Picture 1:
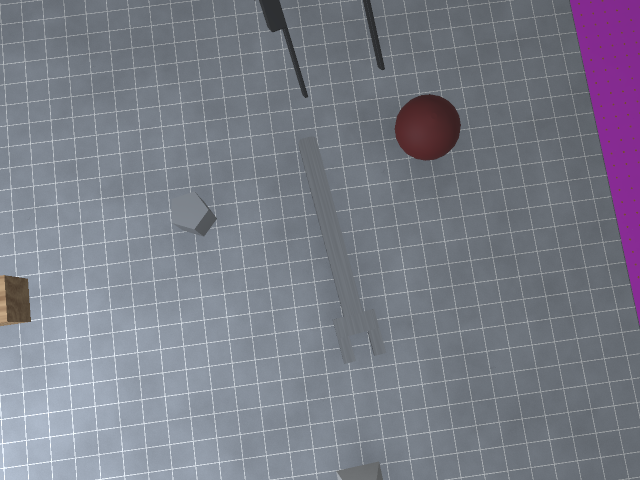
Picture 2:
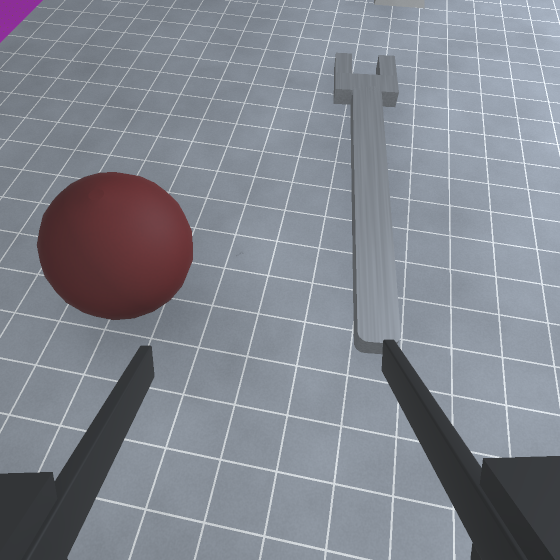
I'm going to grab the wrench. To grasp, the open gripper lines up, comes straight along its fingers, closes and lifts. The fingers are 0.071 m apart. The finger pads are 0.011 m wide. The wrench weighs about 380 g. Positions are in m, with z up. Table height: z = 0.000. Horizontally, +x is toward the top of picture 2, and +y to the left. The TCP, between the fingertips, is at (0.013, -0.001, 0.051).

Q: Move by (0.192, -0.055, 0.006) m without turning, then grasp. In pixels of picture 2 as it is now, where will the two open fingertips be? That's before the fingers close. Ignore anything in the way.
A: (309, 25) and (441, 24)

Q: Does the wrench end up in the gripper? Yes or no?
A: No

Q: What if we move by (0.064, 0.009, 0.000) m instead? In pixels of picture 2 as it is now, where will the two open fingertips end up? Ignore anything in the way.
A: (155, 207) and (337, 204)

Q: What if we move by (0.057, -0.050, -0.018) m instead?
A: (307, 251) and (476, 248)

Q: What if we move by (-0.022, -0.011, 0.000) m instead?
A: (179, 432) and (428, 424)

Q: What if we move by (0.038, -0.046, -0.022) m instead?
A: (296, 294) and (473, 291)

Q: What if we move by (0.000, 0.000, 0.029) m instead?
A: (129, 312) and (403, 306)

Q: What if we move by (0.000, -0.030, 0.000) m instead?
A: (252, 360) and (477, 355)

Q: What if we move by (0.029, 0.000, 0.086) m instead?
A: (81, 30) and (448, 28)

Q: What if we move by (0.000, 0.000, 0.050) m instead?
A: (105, 265) and (424, 259)
